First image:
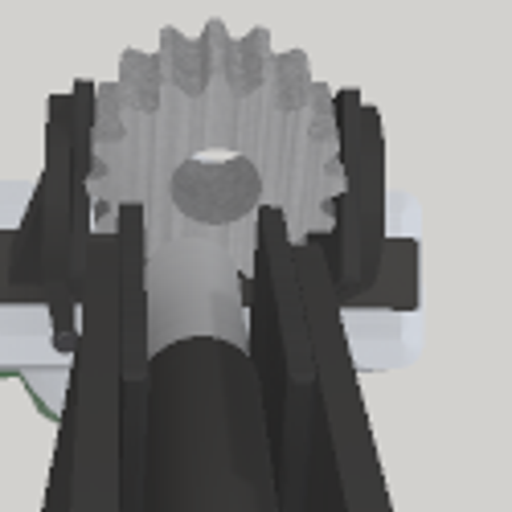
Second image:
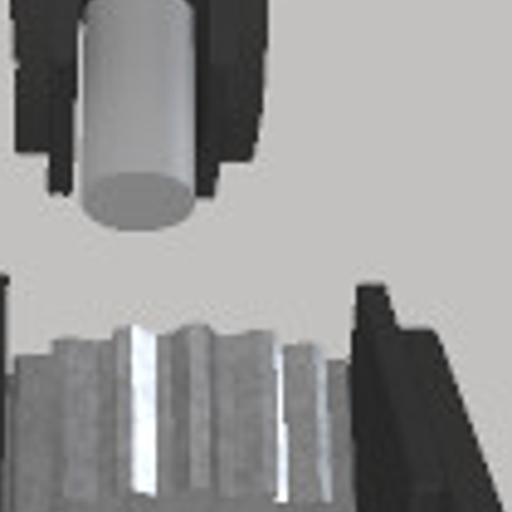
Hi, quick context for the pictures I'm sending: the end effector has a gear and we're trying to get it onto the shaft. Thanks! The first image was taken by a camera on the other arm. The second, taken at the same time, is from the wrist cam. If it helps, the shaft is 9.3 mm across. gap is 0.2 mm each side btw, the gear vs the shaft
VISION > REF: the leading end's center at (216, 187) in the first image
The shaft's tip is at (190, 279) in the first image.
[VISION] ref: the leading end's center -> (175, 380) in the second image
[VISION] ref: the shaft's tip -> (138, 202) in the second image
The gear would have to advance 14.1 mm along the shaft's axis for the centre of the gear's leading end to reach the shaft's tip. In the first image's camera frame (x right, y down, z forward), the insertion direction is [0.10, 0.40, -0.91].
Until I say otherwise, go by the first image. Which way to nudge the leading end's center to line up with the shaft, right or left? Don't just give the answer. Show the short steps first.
Leading end at (216, 187), shaft at (190, 279)
Gap along the axis ≈ 14.1 mm
Pushed straight on, it lands at (224, 251)
Its miss has a component of 36.5 px right
Scale that way ≈ 10.32 px/mm
Offset = 36.5 / 10.32 = 3.5 mm
Answer: left
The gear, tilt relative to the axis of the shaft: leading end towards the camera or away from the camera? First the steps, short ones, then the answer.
Leading end at (216, 187)
10 mm back along its center line: (213, 135)
If it were straight, that would be at (211, 147)
The difference has a component of 12.4 px towards the camera
At about 8.22 px/mm, that's 12.4 / 8.22 = 1.5 mm
Its rear end leans asin(1.5 / 10) = 9° that way, so its leading end points away from the camera
Answer: away
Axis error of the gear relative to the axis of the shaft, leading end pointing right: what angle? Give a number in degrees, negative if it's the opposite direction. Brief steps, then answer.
Leading end at (216, 187)
10 mm back along its center line: (213, 135)
If it were straight, that would be at (211, 147)
The difference has a component of 3.7 px right
At about 9.07 px/mm, that's 3.7 / 9.07 = 0.4 mm
Its rear end leans asin(0.4 / 10) = 2° that way, so its leading end points left
Answer: -2
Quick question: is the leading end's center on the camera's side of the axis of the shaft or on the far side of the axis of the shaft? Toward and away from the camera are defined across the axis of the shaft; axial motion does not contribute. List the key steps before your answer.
The first image: leading end at (216, 187), shaft at (190, 279)
The second image: leading end at (175, 380), shaft at (138, 202)
Let g be the gap along the axis, d the offset away from the first image's camera, and s the offset to the right in the first image
s ≈ 3.5 mm
In the first image it looks 9.3 mm out along the axis: 0.49 g - 0.87 d + 0.02 s = 9.3
In the second image it looks 13.7 mm out along the axis: 0.85 g - 0.51 d + 0.1 s = 13.7
Solving: g = 14.1 mm, d = -2.7 mm
Answer: camera's side
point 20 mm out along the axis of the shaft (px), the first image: (182, 188)
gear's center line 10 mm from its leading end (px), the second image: (177, 507)
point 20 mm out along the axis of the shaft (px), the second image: (137, 432)
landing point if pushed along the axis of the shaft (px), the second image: (174, 223)
